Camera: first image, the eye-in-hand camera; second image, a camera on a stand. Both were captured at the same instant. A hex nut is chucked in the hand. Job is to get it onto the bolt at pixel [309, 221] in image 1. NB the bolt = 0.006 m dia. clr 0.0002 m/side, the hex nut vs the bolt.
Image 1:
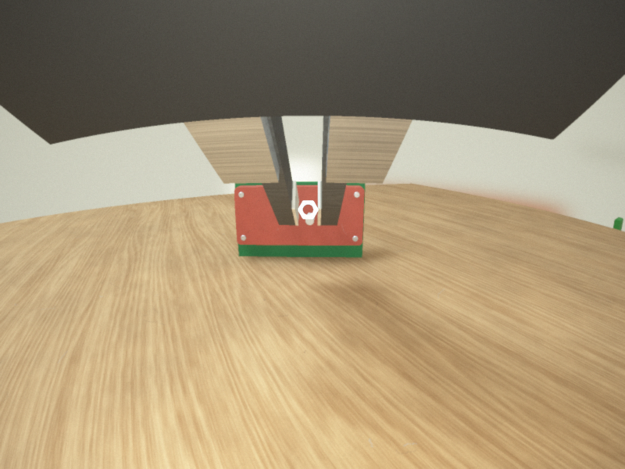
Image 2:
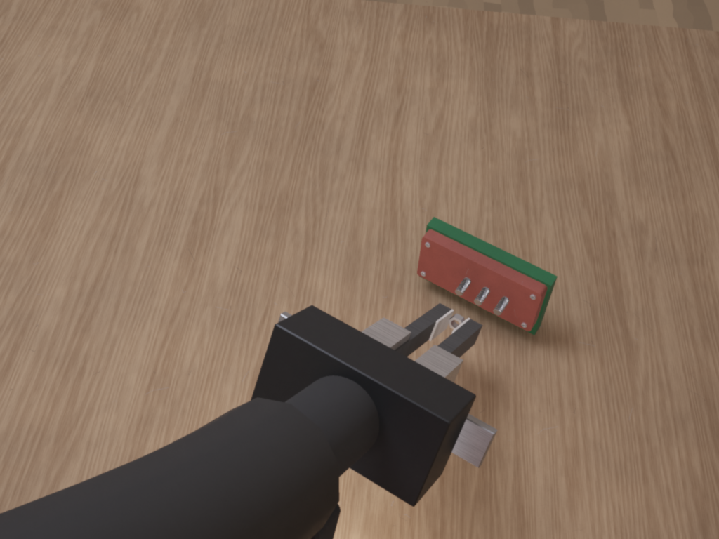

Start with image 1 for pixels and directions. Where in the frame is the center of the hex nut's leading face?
(308, 210)
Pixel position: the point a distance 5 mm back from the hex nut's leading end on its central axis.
(308, 209)
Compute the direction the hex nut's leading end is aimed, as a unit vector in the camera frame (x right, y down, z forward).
[0.01, -0.03, 1.00]
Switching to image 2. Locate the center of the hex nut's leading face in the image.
(458, 320)
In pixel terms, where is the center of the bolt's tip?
(477, 302)
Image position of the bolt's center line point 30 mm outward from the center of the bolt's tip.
(456, 331)
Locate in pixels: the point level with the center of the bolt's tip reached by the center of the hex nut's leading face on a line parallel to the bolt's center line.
(480, 290)
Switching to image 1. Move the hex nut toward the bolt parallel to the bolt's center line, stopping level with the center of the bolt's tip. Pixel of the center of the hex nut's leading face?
(309, 201)
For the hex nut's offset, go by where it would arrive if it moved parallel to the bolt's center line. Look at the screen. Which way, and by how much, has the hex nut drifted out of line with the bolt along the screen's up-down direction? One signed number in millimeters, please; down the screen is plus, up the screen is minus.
-14 mm
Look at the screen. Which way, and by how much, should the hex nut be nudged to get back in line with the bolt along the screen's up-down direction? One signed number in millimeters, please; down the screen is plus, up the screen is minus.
+14 mm
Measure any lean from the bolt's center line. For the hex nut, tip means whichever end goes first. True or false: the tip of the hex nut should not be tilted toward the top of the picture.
False
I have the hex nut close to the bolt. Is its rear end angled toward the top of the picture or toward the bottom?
Top
